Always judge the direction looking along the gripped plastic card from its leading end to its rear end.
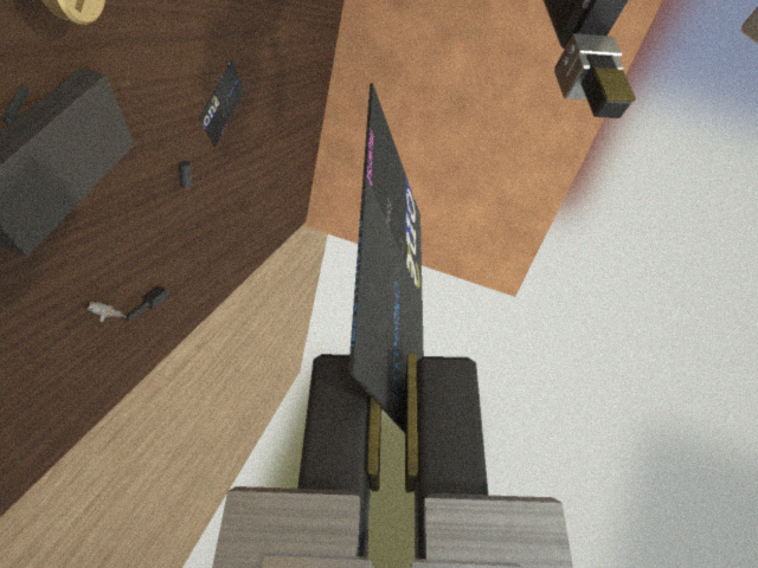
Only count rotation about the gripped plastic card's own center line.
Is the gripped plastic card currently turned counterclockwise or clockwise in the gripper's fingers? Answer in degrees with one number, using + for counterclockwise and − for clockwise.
-17.0
